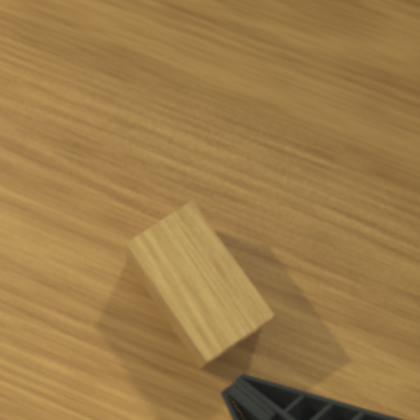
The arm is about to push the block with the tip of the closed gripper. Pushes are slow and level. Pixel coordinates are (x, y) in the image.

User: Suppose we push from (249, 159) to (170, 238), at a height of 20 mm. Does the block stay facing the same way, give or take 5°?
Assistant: No
